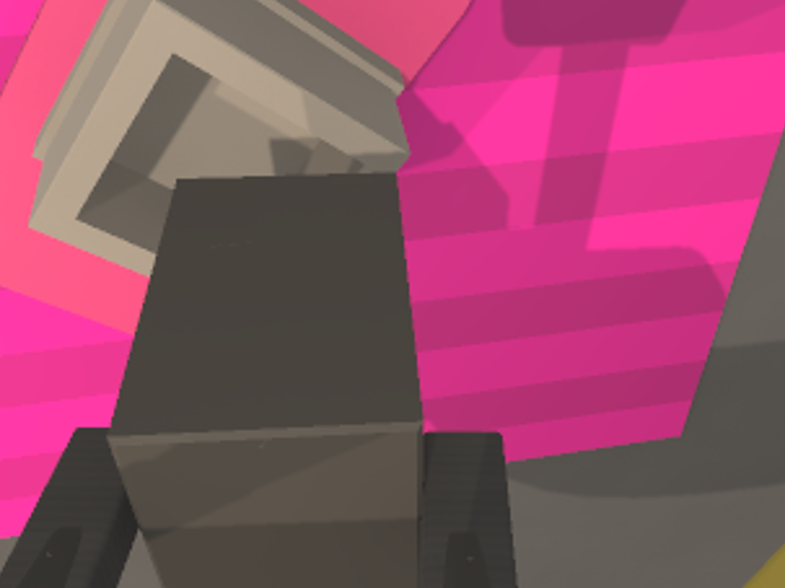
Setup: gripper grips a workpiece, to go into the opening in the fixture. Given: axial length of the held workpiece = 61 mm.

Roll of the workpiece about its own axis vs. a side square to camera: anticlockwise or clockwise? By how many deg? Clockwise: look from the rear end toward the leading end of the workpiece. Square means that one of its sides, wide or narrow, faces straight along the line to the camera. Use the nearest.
8° anticlockwise
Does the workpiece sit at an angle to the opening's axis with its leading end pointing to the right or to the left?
right
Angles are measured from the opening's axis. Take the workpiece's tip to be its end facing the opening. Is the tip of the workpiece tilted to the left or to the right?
The tip is tilted to the right.
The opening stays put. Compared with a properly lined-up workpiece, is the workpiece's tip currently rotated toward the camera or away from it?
The tip is rotated 4° away from the camera.
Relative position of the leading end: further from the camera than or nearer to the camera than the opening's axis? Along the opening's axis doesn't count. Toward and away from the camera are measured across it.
further
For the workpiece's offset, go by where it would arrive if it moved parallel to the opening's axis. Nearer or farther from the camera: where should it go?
nearer
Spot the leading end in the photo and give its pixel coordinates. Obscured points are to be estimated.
(297, 262)
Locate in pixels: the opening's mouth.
(220, 191)
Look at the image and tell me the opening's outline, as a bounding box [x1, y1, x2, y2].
[75, 52, 364, 298]
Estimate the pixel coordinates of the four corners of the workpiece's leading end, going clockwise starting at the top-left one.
(183, 180), (391, 174), (394, 332), (216, 339)
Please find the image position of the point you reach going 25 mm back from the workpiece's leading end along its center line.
(293, 352)
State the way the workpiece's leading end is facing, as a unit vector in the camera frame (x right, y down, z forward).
[-0.08, -0.68, 0.73]
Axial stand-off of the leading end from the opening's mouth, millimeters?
20 mm
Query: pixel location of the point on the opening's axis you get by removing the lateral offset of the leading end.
(221, 256)
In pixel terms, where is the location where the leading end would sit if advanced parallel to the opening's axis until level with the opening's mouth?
(291, 198)
